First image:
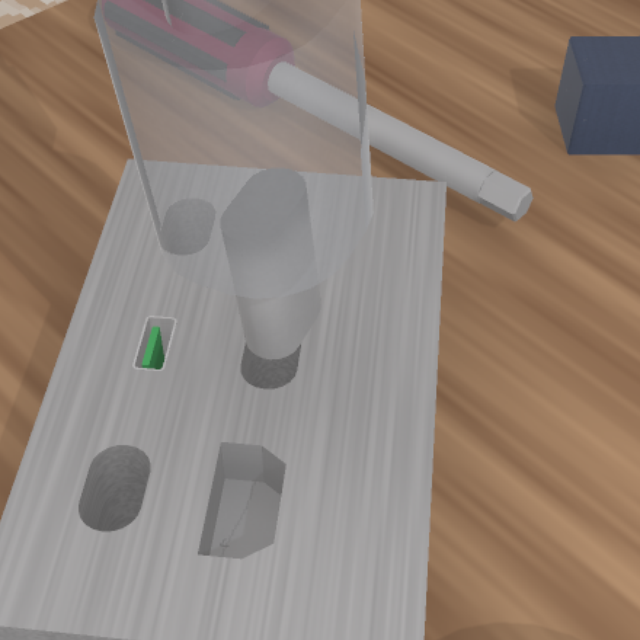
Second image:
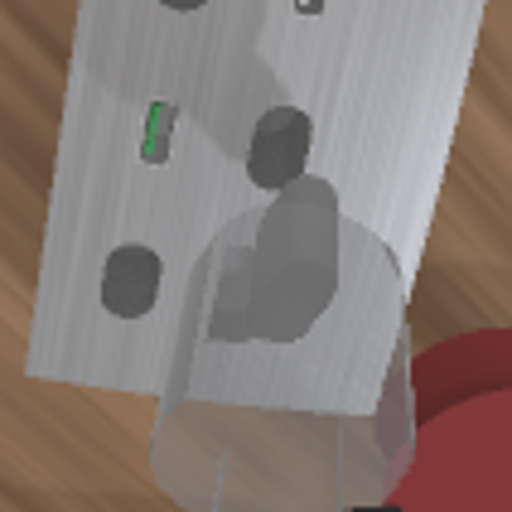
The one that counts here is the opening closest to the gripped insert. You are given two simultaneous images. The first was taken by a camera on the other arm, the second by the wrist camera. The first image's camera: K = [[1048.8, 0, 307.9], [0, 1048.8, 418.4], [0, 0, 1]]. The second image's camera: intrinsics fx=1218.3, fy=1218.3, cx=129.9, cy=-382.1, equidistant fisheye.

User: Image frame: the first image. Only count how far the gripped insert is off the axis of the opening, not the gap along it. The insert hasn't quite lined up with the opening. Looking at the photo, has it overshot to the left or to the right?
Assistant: It has overshot to the right.

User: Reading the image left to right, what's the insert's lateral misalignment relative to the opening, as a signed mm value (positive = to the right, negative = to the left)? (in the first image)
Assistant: +2 mm

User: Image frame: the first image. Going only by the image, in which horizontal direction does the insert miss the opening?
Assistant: Rightward

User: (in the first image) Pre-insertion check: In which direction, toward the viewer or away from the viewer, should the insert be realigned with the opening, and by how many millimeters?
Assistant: Away from the viewer, 6 mm

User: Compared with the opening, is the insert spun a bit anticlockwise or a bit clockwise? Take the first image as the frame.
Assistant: clockwise

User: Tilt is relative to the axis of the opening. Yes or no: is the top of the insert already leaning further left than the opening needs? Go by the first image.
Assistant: yes

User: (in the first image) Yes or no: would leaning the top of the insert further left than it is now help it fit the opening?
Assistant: no
